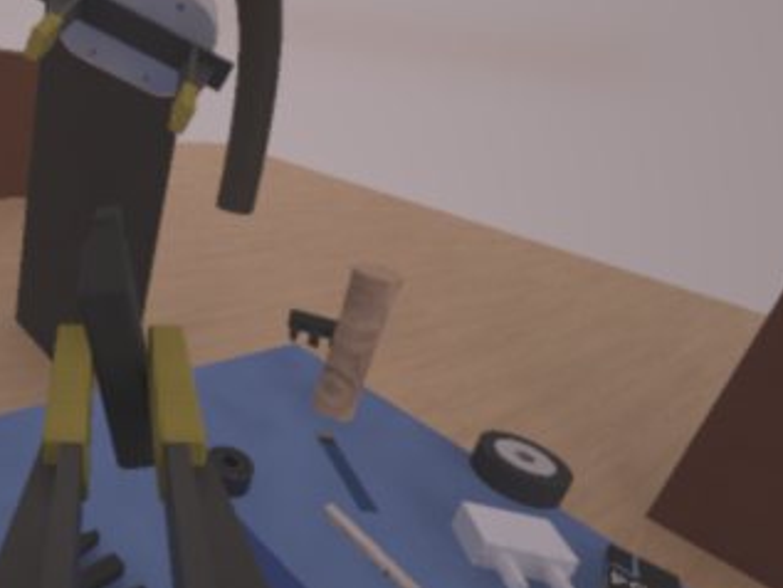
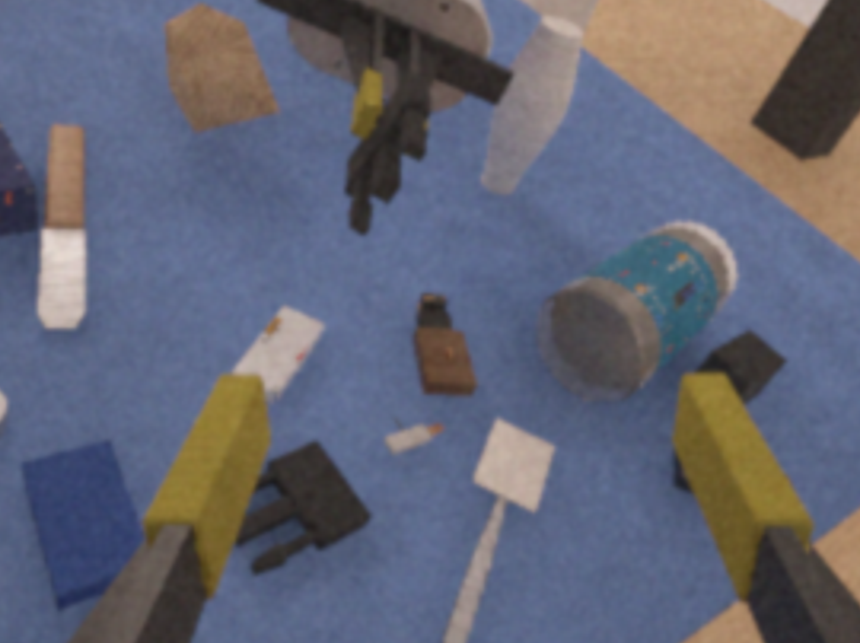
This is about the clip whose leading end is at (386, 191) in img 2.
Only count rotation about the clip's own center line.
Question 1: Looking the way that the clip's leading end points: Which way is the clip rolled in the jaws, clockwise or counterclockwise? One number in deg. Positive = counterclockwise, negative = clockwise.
10

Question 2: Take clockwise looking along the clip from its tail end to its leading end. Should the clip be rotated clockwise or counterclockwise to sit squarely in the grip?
Clockwise

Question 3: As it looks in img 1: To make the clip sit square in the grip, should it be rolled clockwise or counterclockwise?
Clockwise

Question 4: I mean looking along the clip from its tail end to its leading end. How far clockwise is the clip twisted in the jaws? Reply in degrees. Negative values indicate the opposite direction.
-10

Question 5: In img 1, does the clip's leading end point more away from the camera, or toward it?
Away
